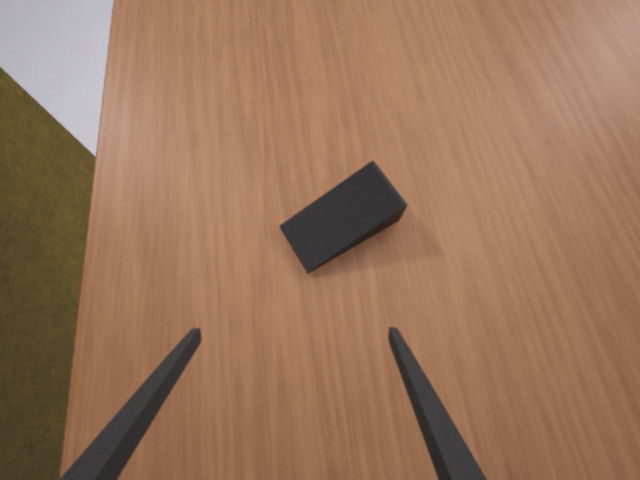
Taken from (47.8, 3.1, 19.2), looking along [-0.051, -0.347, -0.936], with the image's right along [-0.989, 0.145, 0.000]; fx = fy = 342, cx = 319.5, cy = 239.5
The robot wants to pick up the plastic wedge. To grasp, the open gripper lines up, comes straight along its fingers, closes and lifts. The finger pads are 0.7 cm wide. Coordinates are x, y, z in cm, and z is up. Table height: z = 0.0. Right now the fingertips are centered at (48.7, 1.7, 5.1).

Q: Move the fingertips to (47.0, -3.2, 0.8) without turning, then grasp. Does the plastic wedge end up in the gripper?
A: No.
